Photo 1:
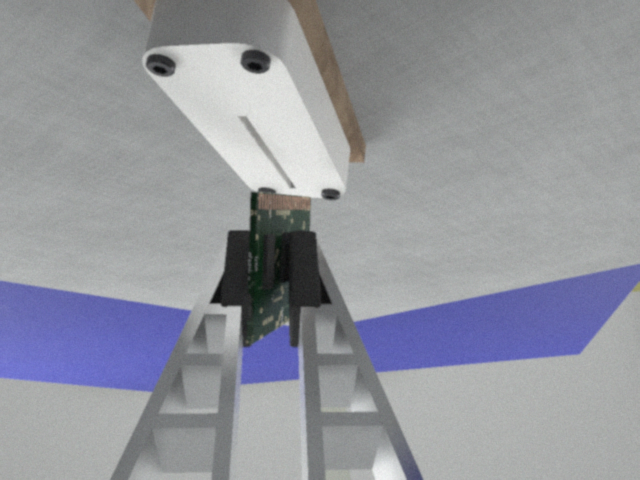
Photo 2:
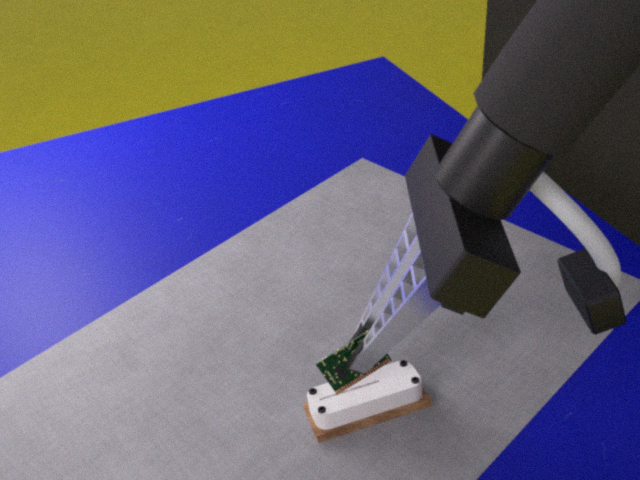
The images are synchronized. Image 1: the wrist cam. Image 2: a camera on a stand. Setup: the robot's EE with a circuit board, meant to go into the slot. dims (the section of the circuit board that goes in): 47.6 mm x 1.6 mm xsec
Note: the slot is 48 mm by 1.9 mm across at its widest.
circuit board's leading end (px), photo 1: (285,194)
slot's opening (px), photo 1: (271,157)
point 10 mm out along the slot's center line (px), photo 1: (266,189)
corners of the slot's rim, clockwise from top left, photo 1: (238,116), (245,116), (295,188), (290,188)
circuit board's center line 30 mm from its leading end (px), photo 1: (282,306)
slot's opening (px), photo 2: (349,390)
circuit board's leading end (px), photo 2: (364,377)
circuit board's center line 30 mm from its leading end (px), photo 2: (346,350)
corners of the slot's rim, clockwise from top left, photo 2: (319,398), (378,380), (379,381), (320,400)
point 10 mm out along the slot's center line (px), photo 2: (348,379)
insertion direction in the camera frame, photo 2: [0.13, 0.88, 0.47]
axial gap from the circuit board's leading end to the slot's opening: 15 mm
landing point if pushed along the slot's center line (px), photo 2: (366,393)
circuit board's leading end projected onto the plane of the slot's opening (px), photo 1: (292,141)

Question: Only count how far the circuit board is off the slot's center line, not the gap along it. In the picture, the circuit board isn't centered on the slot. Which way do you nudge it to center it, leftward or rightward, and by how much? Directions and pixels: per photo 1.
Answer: Leftward, 5 mm

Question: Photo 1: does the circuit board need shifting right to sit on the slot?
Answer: no

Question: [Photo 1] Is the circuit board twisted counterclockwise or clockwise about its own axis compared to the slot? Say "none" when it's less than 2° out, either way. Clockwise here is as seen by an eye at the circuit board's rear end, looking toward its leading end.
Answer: none

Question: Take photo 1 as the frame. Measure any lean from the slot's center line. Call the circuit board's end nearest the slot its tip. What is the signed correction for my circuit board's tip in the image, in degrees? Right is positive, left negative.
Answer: 7°

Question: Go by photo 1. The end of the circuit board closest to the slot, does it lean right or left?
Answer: It leans left.

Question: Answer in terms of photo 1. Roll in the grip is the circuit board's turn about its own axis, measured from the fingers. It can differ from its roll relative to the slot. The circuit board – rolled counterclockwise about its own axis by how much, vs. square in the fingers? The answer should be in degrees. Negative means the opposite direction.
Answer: 19

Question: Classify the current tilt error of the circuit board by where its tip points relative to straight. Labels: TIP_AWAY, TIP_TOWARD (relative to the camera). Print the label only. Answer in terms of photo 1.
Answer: TIP_TOWARD

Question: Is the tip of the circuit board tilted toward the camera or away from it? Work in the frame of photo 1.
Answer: toward

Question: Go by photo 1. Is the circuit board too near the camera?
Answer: Yes

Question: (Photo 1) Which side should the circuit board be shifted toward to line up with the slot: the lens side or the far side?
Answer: the far side

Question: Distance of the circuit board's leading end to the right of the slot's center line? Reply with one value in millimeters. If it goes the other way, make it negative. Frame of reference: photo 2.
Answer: 12
